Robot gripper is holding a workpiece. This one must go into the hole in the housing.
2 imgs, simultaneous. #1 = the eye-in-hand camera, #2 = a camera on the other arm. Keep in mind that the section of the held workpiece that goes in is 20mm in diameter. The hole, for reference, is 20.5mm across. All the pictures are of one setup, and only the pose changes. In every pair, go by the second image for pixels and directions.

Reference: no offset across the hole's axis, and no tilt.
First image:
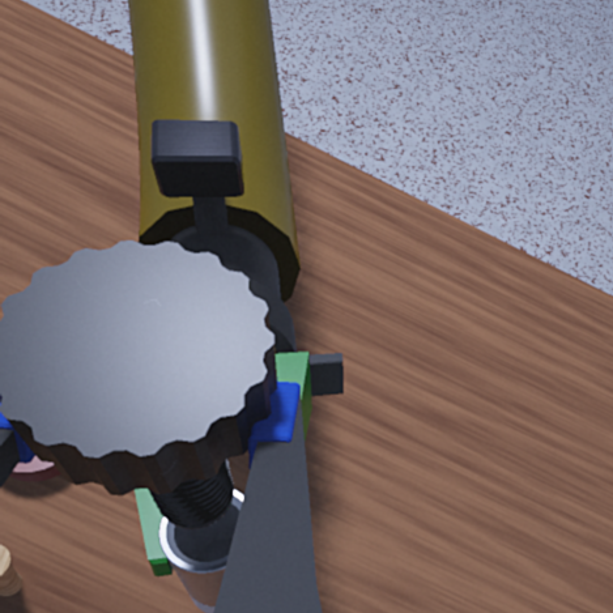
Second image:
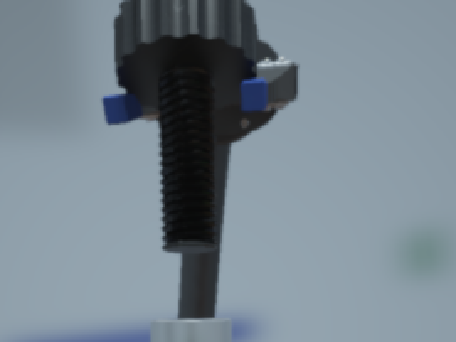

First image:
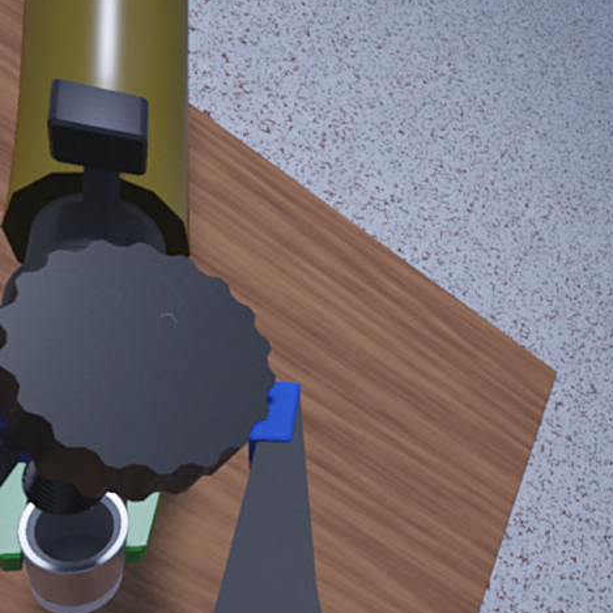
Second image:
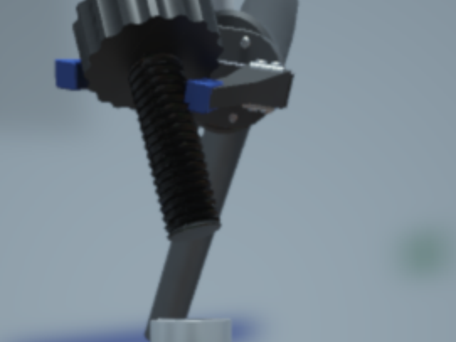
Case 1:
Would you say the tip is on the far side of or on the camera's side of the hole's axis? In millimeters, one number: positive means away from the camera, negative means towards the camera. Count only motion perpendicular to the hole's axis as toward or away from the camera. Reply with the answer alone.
-2.4
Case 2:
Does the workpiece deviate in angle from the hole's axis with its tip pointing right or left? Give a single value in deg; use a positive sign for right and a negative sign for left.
12.7
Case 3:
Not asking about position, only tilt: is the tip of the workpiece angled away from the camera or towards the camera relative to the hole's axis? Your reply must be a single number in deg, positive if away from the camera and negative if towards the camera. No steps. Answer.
-2.2
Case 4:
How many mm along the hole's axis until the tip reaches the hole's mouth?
29.1 mm

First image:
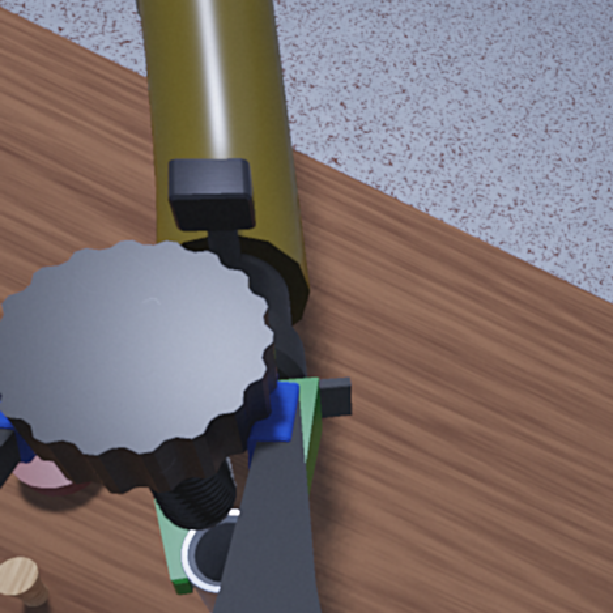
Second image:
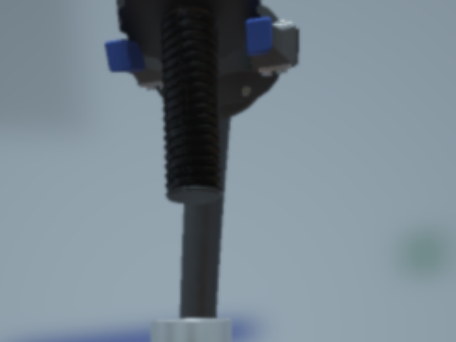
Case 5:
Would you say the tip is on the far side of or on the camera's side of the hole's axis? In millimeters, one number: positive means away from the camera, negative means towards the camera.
-1.0
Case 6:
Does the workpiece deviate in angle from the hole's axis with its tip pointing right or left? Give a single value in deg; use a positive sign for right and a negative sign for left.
0.4
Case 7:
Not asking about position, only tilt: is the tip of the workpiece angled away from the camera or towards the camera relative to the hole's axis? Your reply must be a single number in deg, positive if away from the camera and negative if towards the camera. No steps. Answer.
0.8
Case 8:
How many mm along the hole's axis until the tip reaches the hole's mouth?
41.6 mm
